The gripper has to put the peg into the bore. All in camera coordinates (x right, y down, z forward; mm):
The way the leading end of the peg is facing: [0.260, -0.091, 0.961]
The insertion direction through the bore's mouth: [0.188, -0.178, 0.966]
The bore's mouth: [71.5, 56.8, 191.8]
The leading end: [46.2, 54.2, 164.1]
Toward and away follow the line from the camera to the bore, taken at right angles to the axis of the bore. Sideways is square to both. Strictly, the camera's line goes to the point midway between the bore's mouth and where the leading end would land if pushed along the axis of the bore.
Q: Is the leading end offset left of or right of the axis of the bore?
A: Left
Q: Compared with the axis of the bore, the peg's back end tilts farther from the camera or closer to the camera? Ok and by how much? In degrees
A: 6° closer
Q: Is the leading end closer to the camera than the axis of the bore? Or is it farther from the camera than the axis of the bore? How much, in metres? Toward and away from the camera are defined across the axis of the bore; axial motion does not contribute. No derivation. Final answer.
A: 0.0131 m closer
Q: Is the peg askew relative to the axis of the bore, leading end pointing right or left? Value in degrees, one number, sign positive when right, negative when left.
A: 3
